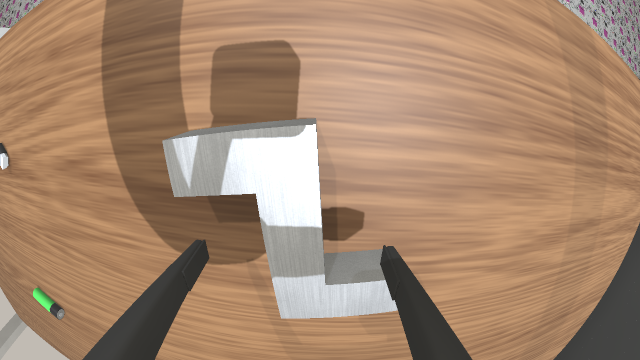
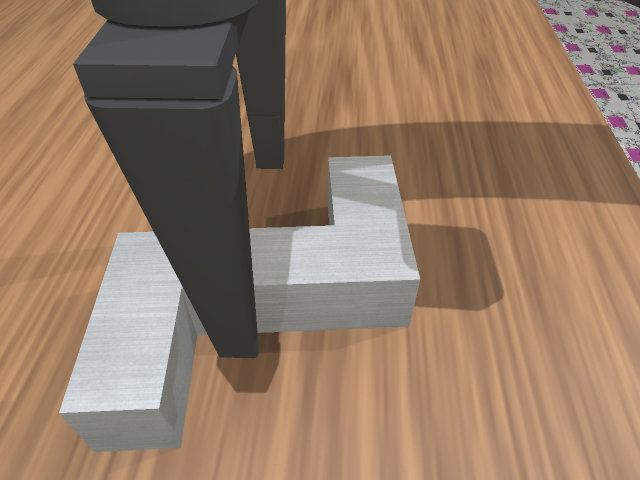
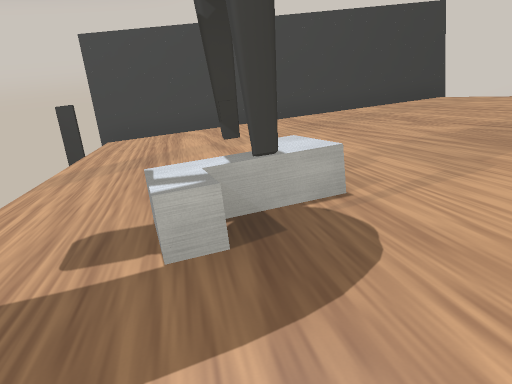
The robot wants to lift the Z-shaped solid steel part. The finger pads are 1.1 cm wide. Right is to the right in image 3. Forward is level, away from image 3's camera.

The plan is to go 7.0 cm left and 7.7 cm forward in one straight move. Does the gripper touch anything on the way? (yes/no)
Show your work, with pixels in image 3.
Path of the gripper's tip: (245, 145) to (155, 142)
Height above the table: 3.5 cm to 3.5 cm
Nothing is in the way.
Answer: no
